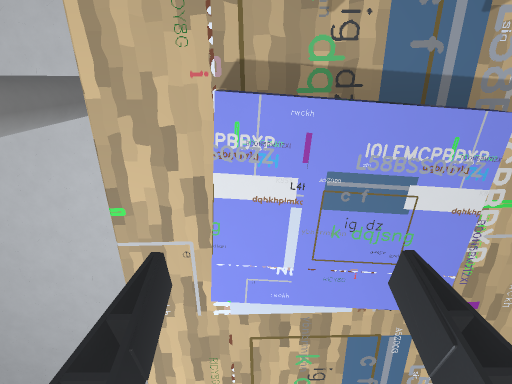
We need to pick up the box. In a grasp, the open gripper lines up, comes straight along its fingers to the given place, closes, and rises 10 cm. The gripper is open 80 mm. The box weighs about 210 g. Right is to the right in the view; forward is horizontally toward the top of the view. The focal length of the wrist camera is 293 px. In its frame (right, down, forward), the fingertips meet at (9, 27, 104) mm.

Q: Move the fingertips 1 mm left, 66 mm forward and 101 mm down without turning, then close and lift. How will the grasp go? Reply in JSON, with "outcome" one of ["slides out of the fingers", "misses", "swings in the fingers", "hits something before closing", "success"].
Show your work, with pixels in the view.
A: Open fingertips: (199, 71) and (334, 71)
Their height above the table: 33 mm
Way in: clear.
Between the pads: nothing. They close 25 mm to the side of it.
Answer: {"outcome": "misses"}

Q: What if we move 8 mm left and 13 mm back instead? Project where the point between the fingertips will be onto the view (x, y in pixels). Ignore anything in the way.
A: (258, 297)

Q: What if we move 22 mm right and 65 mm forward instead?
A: (370, 70)

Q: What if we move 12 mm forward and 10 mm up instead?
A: (286, 255)

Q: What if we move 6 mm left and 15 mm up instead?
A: (267, 298)
